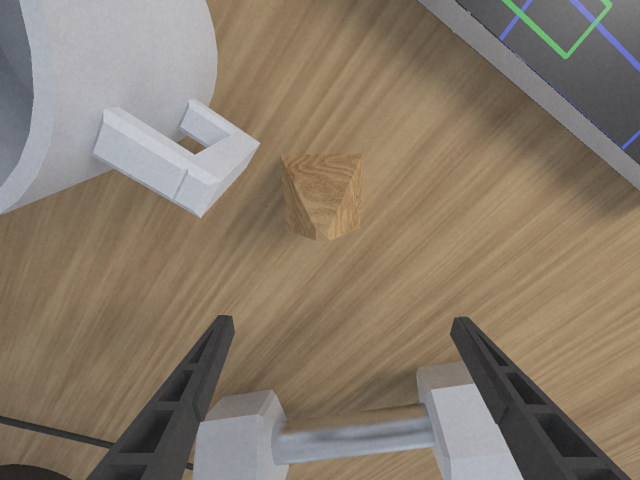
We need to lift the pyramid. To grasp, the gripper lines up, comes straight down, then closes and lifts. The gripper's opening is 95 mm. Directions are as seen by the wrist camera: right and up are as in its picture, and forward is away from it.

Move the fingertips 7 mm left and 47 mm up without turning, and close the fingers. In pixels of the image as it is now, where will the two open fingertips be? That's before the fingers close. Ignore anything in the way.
(218, 217) and (435, 218)

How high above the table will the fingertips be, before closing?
22 mm

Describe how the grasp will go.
It's held firmly, and lifts cleanly.
